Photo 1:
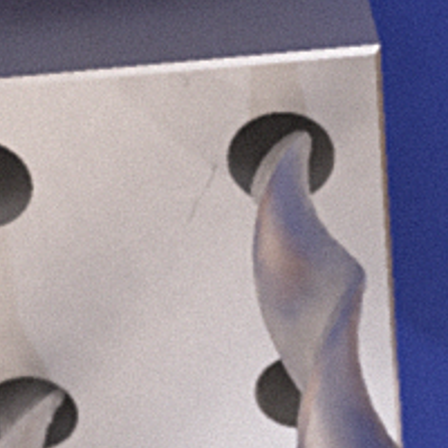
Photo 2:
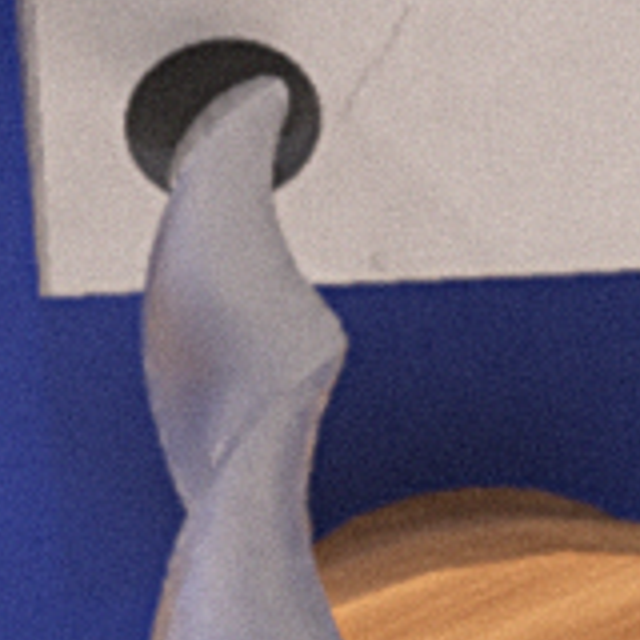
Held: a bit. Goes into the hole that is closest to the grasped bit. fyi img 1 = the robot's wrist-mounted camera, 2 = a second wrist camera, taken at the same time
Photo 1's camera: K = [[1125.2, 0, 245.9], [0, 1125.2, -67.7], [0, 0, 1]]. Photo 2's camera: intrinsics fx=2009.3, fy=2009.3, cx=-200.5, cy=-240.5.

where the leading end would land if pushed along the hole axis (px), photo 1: [280, 158]
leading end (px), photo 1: [281, 168]
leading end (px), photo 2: [228, 139]
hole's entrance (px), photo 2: [222, 123]
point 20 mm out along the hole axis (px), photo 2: [270, 306]
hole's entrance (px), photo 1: [280, 158]
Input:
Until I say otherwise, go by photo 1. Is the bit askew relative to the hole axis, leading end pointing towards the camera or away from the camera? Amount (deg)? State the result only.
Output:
0 degrees
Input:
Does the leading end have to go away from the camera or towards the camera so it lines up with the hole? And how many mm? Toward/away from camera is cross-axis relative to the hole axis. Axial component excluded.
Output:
towards, 0.1 mm
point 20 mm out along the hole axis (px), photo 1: [288, 263]
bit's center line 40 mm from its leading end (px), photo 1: [345, 418]
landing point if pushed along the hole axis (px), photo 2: [224, 122]
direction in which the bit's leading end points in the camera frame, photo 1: [-0.12, -0.37, 0.92]
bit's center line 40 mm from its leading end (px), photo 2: [261, 587]
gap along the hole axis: 2.1 mm
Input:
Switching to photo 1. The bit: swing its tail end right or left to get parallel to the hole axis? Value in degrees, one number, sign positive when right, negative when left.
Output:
-6
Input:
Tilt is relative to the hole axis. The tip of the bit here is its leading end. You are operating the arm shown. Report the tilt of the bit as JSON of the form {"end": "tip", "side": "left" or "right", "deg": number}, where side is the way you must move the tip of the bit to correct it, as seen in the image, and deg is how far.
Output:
{"end": "tip", "side": "right", "deg": 6}
